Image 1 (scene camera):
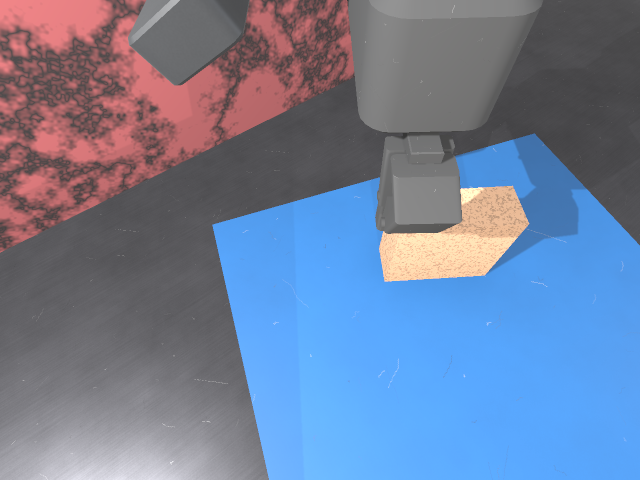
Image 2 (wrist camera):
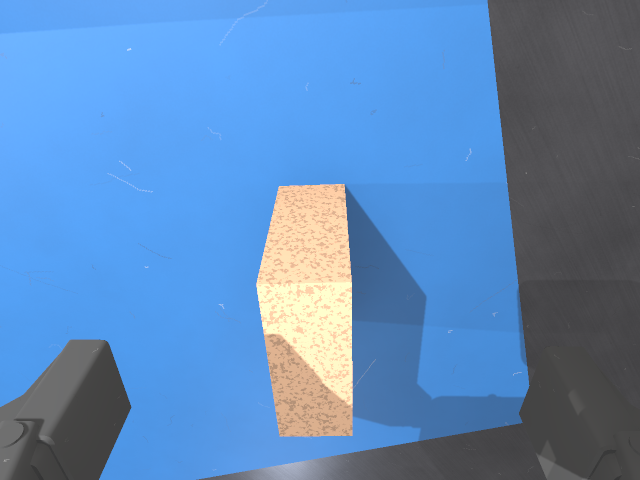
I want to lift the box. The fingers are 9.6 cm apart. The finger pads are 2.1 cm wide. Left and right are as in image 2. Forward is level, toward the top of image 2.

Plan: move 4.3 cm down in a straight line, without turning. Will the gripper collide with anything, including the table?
No
